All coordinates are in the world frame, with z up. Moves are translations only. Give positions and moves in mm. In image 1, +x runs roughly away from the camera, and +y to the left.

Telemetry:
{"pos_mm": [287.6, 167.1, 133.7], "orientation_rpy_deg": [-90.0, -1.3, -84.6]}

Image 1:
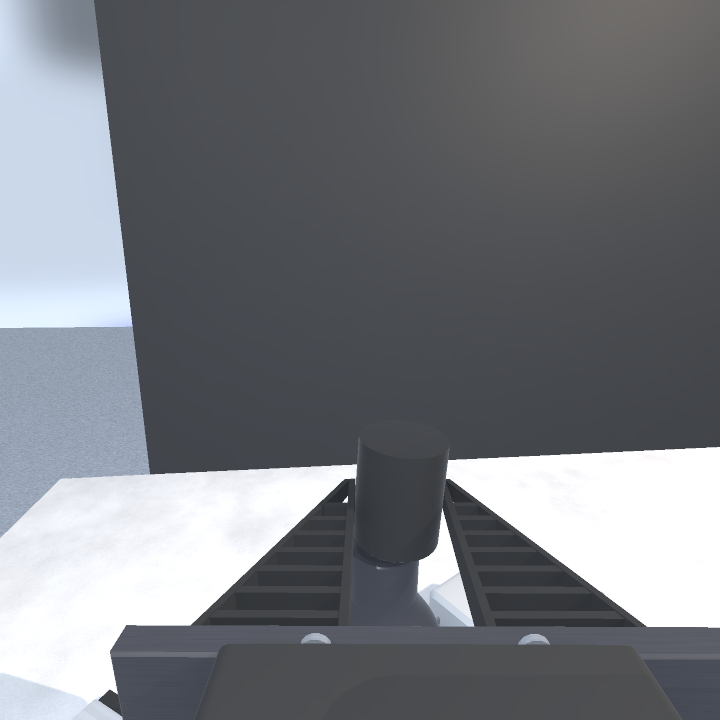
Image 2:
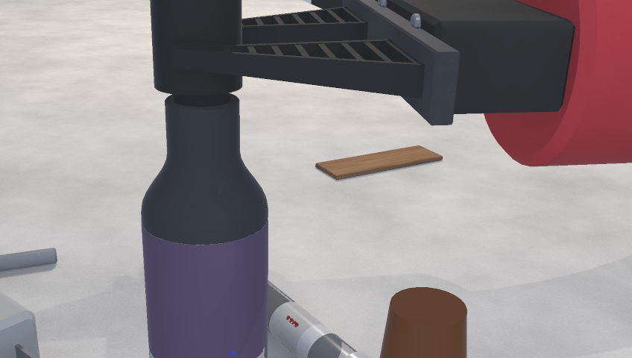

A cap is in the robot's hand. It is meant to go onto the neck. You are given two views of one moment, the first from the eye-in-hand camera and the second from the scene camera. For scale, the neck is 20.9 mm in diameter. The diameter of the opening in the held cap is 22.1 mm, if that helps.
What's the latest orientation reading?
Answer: [-90.0, -1.3, -84.6]
